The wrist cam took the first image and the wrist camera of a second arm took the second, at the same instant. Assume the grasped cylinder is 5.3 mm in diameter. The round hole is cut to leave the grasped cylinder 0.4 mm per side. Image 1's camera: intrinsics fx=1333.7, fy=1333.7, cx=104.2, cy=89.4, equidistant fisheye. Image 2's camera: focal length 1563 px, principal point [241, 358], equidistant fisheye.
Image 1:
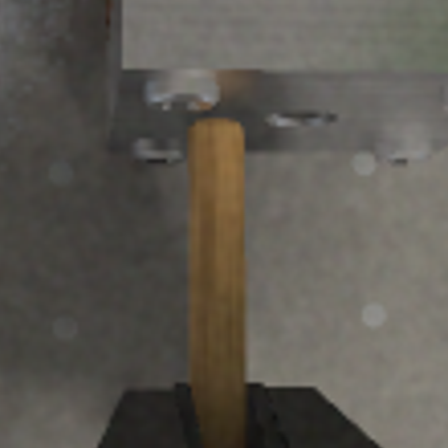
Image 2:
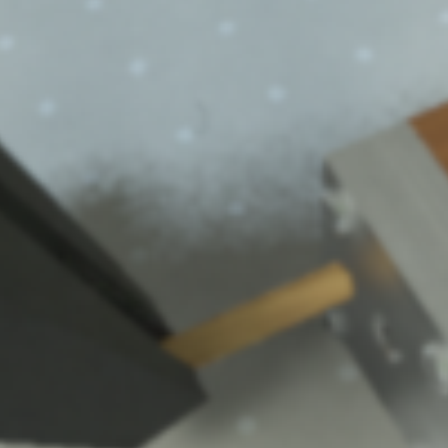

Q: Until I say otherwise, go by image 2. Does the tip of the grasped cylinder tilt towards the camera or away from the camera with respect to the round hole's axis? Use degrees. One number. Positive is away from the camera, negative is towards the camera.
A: 0
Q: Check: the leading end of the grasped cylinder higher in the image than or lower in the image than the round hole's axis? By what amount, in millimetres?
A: higher, 9.8 mm
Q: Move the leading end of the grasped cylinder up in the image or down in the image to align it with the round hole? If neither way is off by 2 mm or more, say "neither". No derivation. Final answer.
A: down
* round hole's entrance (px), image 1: [302, 119]
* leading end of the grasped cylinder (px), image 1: [215, 122]
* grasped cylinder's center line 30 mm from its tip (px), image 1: [218, 438]
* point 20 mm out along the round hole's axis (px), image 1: [306, 320]
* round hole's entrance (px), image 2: [386, 338]
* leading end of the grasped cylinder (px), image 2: [347, 278]
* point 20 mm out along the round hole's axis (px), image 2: [256, 399]
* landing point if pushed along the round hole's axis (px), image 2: [354, 275]
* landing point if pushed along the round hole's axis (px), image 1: [215, 110]
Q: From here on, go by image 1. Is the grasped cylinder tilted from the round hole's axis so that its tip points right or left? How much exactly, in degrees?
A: 0 degrees
